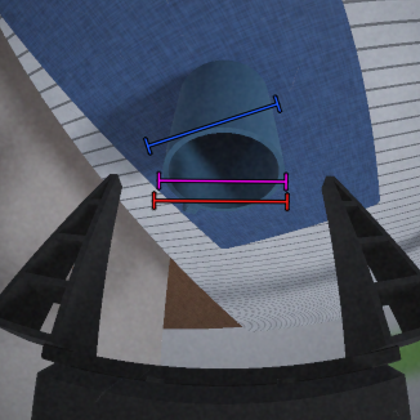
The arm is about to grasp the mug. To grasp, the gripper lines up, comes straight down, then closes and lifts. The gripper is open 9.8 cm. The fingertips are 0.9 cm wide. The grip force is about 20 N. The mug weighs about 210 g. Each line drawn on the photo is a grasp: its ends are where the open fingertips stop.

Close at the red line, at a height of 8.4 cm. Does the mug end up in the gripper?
No.
